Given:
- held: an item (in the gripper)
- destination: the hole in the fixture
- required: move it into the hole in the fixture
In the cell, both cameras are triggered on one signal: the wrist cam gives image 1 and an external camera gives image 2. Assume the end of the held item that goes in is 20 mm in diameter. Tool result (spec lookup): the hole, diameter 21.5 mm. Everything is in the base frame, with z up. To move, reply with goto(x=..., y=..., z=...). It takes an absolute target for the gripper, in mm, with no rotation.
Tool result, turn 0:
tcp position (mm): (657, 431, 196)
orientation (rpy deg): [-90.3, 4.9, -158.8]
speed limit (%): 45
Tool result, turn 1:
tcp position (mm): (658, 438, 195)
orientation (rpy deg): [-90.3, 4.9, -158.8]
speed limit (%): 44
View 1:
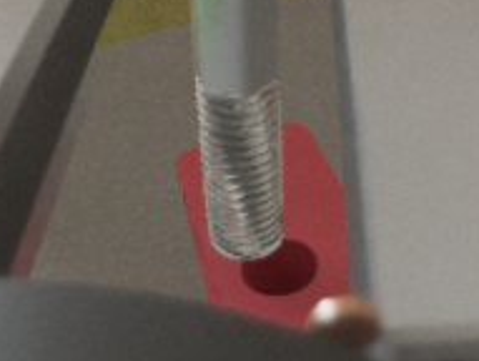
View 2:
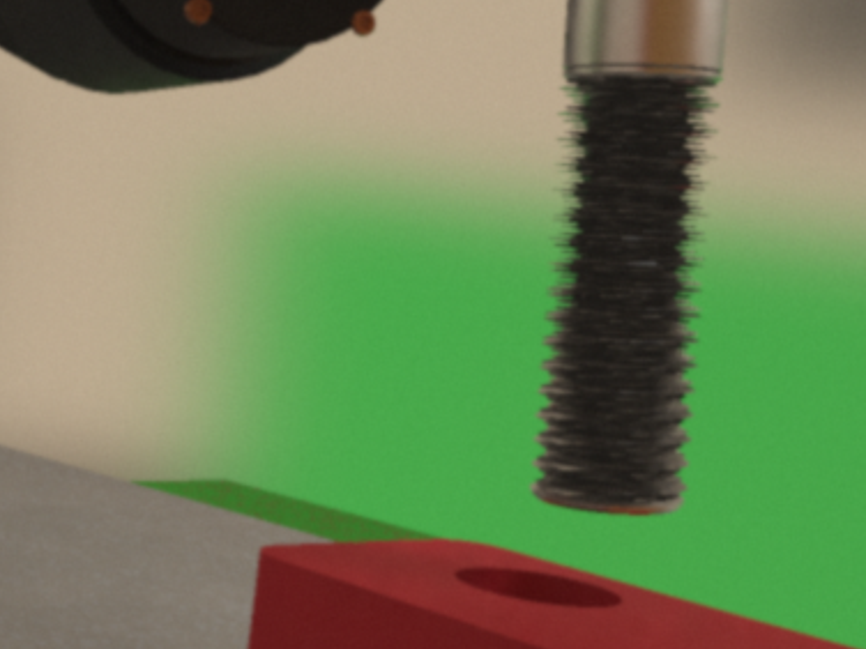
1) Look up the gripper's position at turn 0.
(657, 431, 196)
